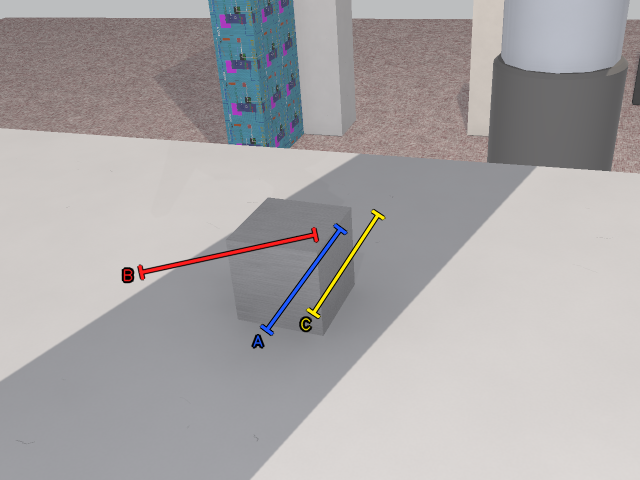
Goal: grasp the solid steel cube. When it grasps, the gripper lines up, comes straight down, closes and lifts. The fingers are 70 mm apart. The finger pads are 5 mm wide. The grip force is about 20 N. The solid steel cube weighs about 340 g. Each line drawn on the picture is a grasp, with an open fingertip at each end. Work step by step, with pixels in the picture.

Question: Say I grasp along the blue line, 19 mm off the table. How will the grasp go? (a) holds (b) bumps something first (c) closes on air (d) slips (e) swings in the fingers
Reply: Open fingertips: (266, 329) and (340, 229)
Way in: clear.
The fingers overlap it by 16 mm from their tips.
Width at the pads: 34 mm
Once gripped, the pads press on it head-on.
Weight: about 340 g
Center of mass: (294, 263), 9 mm horizontally from the middle of where it's gripped
The pads can hold that.
Answer: a
